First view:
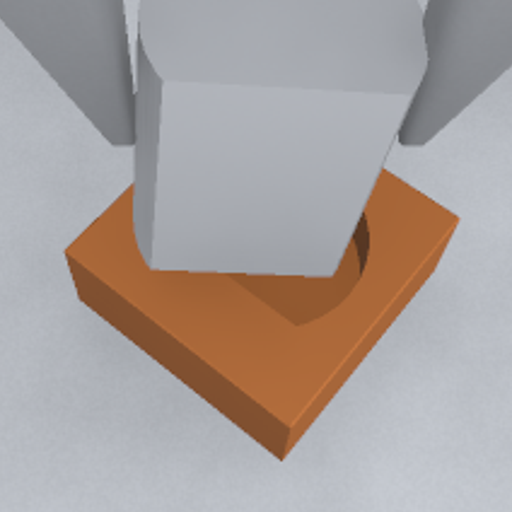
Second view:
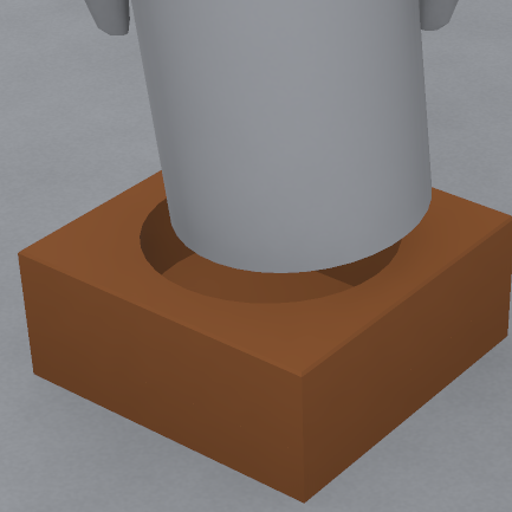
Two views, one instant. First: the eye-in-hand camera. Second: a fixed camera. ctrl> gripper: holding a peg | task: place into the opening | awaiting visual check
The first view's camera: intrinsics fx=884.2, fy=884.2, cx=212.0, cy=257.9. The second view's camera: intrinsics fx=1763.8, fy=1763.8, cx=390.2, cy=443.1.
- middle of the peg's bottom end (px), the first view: (240, 219)
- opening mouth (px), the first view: (264, 233)
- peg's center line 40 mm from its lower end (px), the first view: (275, 67)
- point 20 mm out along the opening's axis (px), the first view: (270, 173)
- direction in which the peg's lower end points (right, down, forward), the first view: [-0.09, 0.49, 0.87]
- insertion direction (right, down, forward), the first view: [0.00, 0.46, 0.89]
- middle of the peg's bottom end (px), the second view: (300, 198)
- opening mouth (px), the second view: (271, 232)
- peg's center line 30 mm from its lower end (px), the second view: (277, 7)
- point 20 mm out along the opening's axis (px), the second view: (267, 108)
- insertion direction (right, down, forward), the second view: [-0.01, 0.80, 0.60]
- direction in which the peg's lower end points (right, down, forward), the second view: [0.07, 0.77, 0.63]
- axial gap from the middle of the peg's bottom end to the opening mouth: 5.4 mm
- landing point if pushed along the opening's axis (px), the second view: (301, 231)
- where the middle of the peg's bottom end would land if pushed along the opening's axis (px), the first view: (240, 234)
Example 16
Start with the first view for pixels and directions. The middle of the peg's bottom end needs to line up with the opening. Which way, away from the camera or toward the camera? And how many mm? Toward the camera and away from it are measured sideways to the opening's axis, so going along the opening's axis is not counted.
away, 0.6 mm
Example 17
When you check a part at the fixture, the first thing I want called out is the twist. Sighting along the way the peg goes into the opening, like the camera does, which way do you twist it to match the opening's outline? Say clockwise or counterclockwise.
clockwise
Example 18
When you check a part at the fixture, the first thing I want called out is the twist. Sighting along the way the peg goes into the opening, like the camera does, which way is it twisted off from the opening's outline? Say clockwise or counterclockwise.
counterclockwise
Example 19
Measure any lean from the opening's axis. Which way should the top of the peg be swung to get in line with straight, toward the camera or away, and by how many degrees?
Toward the camera, 2.4°
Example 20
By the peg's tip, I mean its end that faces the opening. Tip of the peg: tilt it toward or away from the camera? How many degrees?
Away, 2.4°
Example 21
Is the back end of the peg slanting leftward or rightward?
It slants rightward.
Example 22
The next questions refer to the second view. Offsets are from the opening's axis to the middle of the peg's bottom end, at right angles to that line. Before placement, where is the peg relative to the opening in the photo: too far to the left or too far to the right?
It's too far to the right.
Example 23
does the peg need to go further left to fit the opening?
yes
